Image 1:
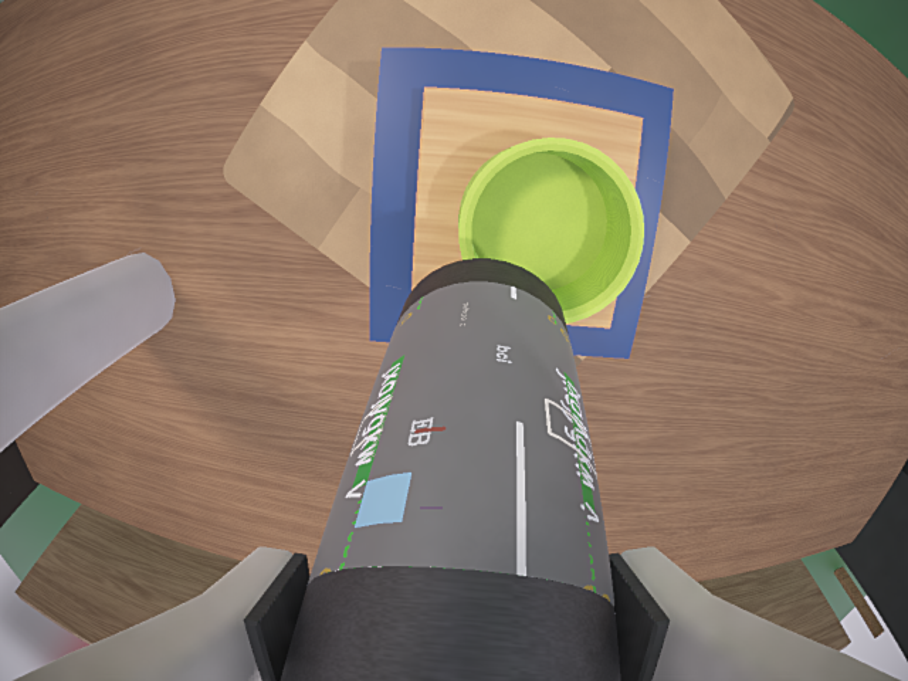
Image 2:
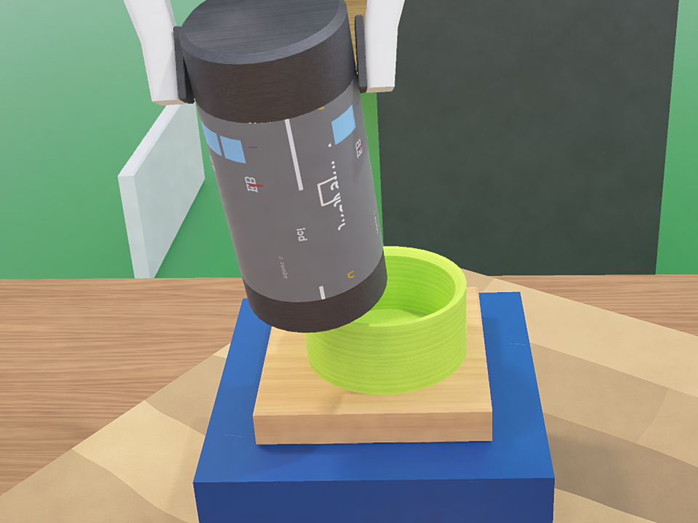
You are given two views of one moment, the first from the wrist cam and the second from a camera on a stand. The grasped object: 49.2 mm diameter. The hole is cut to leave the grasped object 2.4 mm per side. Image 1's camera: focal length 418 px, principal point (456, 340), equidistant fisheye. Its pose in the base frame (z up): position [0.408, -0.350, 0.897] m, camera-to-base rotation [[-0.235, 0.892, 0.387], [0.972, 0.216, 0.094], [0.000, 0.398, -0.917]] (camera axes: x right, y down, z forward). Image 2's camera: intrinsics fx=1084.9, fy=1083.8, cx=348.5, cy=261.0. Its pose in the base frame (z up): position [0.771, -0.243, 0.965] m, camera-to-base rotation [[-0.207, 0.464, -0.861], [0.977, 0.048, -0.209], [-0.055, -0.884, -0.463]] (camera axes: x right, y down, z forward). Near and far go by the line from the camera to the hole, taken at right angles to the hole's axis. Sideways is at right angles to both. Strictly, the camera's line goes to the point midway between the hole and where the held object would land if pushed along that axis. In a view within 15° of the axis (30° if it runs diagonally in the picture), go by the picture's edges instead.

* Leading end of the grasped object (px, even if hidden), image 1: (482, 331)
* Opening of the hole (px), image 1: (556, 234)
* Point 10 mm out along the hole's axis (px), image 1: (563, 240)
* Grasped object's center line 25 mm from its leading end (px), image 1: (478, 386)
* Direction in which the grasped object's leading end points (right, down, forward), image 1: [0.09, -0.57, 0.81]
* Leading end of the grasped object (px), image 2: (318, 287)
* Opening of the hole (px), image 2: (383, 283)
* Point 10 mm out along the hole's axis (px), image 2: (382, 260)
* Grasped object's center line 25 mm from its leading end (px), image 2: (306, 231)
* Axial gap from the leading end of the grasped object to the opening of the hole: 15.0 mm
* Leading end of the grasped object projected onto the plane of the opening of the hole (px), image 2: (320, 324)
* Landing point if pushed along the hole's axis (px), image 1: (480, 314)
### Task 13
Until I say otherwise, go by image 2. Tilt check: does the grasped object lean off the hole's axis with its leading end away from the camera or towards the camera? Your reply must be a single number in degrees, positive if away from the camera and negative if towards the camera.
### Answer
12
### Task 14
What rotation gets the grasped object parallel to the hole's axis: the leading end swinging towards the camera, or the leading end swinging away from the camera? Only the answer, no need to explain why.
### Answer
Towards
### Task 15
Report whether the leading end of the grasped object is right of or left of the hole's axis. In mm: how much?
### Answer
23.8 mm left
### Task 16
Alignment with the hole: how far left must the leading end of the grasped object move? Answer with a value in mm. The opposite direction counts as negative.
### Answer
-23.8
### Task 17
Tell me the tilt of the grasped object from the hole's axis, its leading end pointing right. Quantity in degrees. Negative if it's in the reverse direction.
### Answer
5
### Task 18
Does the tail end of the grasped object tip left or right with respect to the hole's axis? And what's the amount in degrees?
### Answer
5 degrees left
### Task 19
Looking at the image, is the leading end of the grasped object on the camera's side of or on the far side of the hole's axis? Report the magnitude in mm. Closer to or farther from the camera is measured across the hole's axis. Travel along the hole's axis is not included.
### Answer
27.1 mm to the camera's side
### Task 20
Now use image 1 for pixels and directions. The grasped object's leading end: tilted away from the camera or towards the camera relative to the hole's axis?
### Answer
Towards
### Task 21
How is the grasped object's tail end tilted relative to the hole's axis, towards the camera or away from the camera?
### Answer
Away
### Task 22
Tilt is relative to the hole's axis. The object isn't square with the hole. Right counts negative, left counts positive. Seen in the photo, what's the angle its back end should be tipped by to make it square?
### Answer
-10°
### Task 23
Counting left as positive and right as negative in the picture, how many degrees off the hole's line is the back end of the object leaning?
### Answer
10°
